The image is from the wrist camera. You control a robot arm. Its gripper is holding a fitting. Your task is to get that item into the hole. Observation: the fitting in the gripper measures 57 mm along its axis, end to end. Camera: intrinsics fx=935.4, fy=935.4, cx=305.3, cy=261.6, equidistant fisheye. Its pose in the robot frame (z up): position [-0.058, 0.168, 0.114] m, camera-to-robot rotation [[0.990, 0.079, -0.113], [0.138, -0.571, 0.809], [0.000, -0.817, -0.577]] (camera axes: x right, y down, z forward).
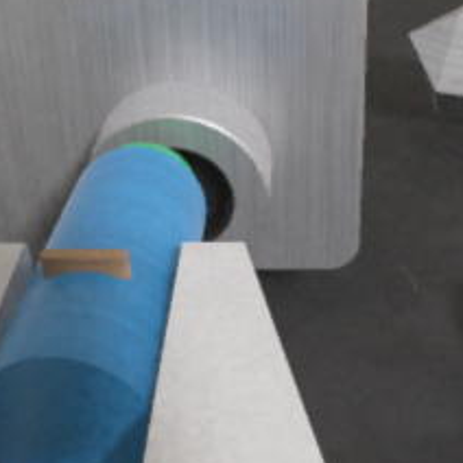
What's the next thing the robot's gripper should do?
Tilt the fitting's back end 5 degrees further from the camera, pivoting on its leading end. Move the fitting 4.7 mm to the right and 2.7 mm further from the camera. Then guide it straight in.
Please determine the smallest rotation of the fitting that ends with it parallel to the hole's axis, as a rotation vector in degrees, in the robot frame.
[5, 1, 0]
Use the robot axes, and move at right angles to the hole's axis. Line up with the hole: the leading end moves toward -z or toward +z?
-z
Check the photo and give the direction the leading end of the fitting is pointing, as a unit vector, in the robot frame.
[-0.14, 0.99, -0.09]
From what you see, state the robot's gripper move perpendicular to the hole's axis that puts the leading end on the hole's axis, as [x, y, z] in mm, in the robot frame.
[3.7, 0.5, -4.0]
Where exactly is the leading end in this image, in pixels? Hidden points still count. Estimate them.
[146, 188]
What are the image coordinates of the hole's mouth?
[174, 200]
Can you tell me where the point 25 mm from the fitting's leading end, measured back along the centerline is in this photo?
[117, 273]
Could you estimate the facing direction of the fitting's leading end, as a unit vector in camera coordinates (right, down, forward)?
[0.00, -0.51, 0.86]
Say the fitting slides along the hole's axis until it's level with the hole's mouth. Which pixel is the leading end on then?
[148, 179]
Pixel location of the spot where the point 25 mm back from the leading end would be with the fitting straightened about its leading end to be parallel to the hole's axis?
[119, 286]
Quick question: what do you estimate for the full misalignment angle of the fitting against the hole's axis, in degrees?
5
